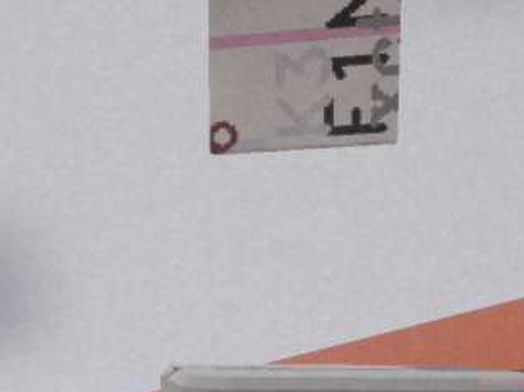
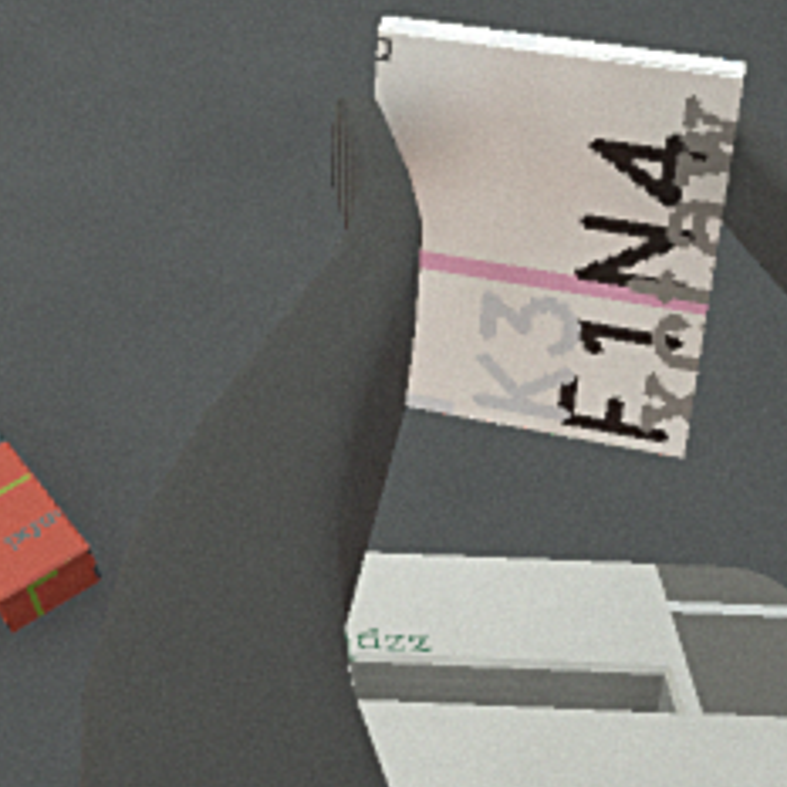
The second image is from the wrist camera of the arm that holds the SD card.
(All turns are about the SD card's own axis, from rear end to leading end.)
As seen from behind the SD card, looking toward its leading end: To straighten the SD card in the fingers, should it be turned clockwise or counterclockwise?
Counterclockwise
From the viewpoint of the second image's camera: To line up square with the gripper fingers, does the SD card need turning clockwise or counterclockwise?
Counterclockwise
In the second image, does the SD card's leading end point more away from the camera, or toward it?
Away
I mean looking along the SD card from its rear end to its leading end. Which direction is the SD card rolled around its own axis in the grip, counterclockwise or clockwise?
Clockwise
